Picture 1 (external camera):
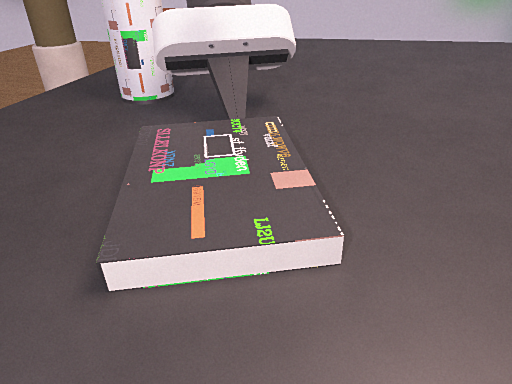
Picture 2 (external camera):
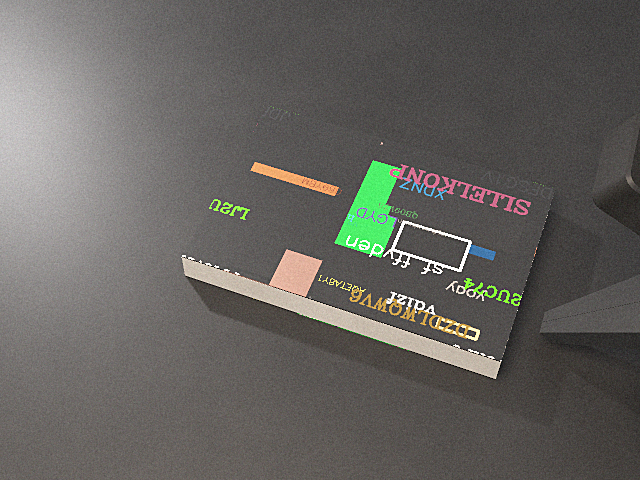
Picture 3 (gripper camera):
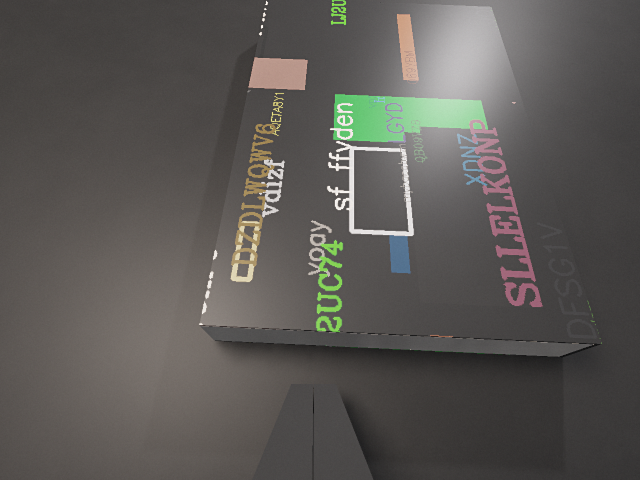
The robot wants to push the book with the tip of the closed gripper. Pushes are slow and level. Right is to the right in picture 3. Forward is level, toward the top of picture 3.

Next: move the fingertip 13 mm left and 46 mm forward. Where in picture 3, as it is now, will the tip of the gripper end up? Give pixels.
(279, 262)

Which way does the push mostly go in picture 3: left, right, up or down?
up

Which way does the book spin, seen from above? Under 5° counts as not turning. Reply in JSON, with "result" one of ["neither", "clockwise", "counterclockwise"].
{"result": "clockwise"}
